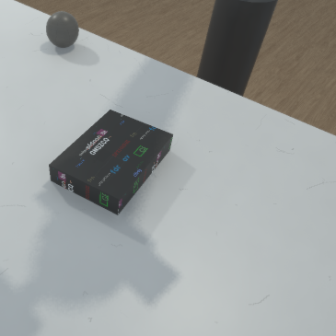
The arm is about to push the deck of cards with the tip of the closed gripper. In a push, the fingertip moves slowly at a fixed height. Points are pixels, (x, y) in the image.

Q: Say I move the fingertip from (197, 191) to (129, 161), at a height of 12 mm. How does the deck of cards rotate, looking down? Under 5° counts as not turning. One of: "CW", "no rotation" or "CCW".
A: no rotation
